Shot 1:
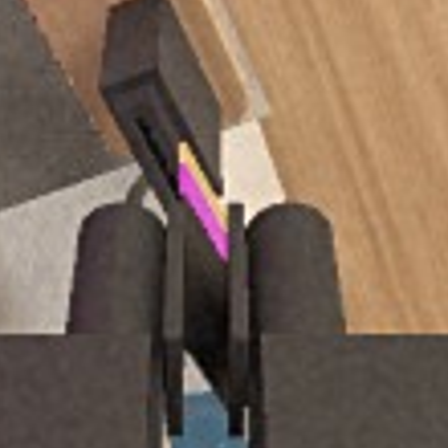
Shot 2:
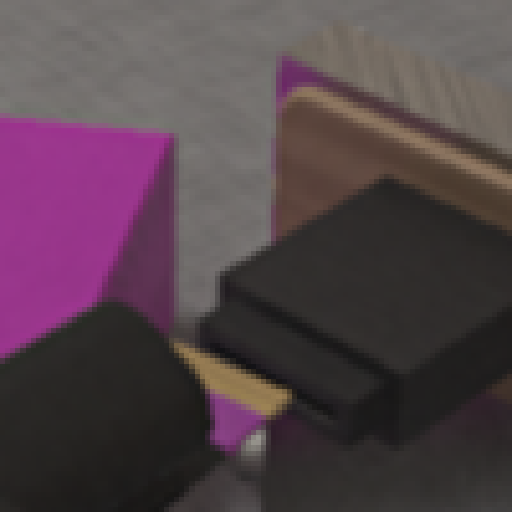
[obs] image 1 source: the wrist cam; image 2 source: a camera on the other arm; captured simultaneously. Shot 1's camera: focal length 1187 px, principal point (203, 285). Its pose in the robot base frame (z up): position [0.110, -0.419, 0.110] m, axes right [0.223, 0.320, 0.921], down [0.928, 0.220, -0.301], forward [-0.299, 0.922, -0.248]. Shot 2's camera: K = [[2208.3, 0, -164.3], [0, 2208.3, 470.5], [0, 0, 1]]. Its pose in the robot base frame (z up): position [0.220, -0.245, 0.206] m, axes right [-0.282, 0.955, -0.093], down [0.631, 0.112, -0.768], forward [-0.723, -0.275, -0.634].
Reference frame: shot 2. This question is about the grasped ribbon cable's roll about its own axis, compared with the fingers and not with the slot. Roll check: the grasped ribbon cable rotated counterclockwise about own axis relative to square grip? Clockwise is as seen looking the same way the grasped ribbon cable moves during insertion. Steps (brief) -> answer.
Across its tip, its midline runs from (158, 338) to (291, 397)
Square in the fingers, that would run from (163, 316) to (286, 419)
So it's rolled about 23° counterclockwise
Answer: yes
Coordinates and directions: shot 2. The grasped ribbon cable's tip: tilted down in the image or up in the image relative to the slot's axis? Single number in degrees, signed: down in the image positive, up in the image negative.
-7
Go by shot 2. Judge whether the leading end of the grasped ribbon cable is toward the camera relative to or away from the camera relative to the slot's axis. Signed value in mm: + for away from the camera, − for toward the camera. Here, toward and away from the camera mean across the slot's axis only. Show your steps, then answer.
Shot 2: tip at (223, 367), slot at (271, 382)
Shot 1: tip at (204, 183), slot at (161, 163)
Let g be the gap along the axis, d the offset away from shot 2's camera, and s the offset downward in shot 2
s ≈ -3.8 mm
In shot 2 it looks 3.0 mm out along the axis: 0.8 g + 0.6 d + 0.01 s = 3.0
In shot 1 it looks 6.2 mm across the axis (right is positive): -0.97 d - 0.25 s = 6.2
Solving: g = 7.9 mm, d = -5.4 mm
Answer: -5.4
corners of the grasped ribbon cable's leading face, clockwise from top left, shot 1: (179, 144), (184, 142), (228, 219), (222, 221)
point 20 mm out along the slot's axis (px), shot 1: (157, 247)
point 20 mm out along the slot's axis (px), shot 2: (129, 472)
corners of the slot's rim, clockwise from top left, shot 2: (212, 343), (334, 412), (333, 423), (211, 354)
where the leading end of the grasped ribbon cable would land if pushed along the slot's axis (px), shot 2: (278, 333)
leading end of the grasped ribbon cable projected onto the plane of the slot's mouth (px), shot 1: (204, 152)
